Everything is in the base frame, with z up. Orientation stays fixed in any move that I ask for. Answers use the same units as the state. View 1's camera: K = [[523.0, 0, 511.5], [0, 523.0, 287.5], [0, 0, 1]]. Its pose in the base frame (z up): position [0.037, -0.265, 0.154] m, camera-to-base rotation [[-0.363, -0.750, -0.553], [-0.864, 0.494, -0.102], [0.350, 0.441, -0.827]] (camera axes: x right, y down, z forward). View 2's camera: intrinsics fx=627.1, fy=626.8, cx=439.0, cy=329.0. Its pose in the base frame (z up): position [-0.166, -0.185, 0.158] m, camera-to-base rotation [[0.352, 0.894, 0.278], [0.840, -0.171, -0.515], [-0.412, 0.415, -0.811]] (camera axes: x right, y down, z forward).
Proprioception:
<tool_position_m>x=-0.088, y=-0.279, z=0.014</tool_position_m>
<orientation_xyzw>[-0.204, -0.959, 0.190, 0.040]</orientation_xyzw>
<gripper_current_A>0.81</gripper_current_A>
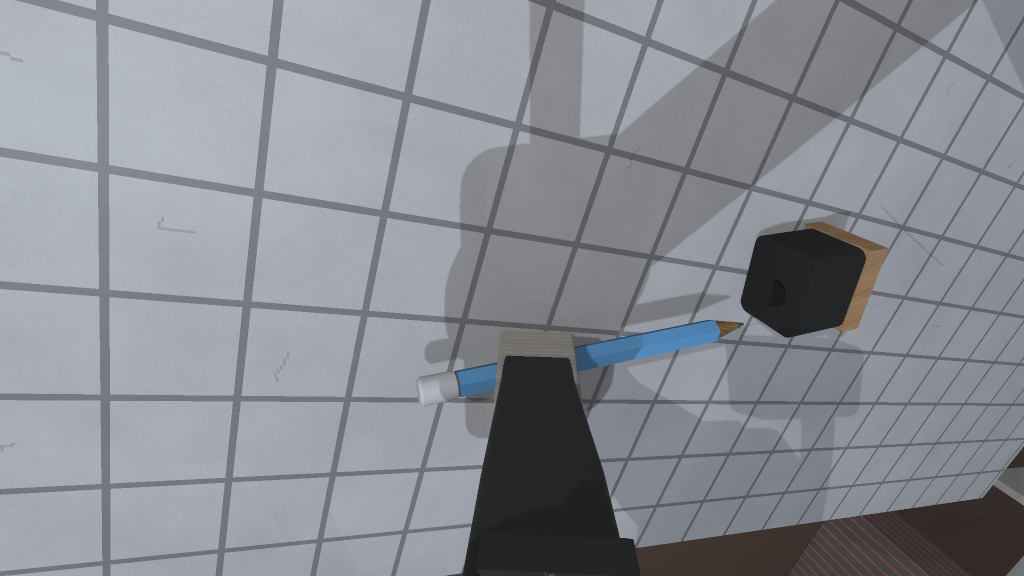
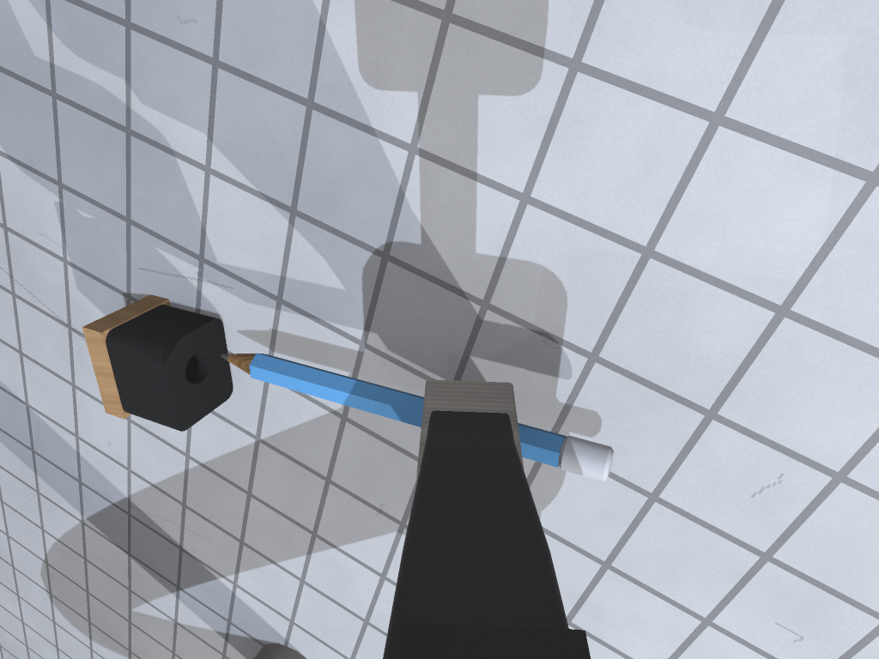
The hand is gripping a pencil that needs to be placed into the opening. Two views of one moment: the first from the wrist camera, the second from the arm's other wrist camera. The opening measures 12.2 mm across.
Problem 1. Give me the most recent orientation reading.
[-0.204, -0.959, 0.190, 0.040]

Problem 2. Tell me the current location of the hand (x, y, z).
x=-0.088, y=-0.279, z=0.014

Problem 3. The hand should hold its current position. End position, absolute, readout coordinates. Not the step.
x=-0.088, y=-0.279, z=0.014

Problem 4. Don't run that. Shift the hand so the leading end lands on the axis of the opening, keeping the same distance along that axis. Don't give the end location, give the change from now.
x=0.010, y=-0.004, z=-0.002
